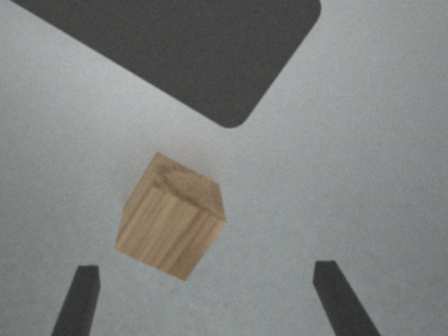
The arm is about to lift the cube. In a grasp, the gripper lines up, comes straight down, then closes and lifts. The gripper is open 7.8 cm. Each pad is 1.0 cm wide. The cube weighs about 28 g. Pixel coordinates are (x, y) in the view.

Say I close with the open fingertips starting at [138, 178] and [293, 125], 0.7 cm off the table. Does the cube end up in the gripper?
No
